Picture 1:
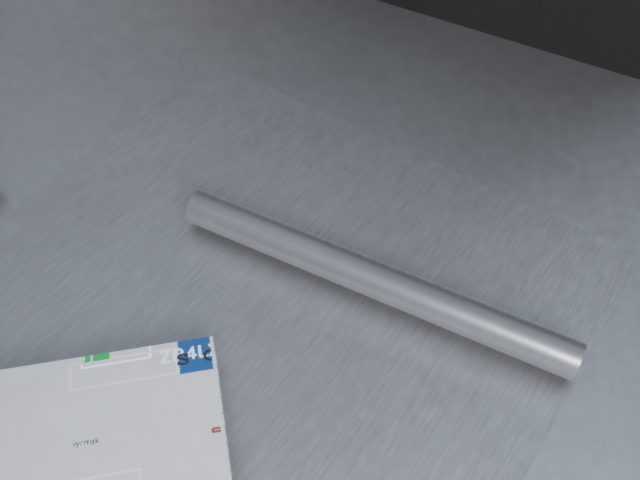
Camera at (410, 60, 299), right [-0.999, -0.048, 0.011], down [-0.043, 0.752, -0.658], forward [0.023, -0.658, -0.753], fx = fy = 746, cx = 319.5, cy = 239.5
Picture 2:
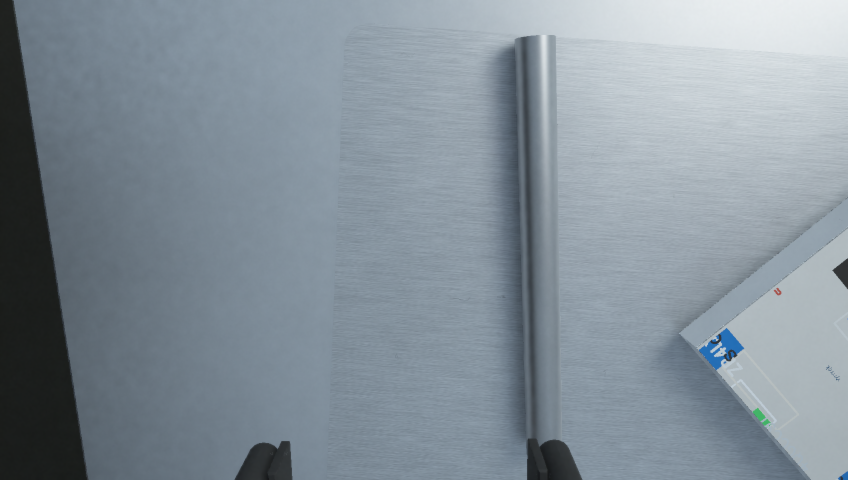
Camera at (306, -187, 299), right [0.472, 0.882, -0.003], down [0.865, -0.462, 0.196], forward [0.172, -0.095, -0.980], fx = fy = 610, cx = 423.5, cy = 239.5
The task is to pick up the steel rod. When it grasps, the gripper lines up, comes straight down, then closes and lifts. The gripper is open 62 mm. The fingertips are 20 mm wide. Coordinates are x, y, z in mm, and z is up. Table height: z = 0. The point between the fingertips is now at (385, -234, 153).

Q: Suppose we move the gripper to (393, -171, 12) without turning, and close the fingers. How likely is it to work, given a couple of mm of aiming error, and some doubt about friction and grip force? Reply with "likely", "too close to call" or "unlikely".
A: too close to call

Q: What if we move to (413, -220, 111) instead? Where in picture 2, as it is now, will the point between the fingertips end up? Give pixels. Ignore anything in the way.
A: (487, 451)

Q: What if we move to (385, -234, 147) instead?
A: (409, 460)
